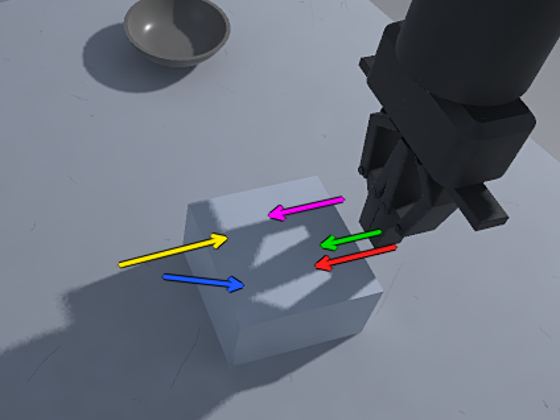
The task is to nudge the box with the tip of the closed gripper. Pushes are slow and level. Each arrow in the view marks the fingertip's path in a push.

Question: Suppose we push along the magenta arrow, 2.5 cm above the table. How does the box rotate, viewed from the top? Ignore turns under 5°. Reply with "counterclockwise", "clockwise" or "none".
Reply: counterclockwise
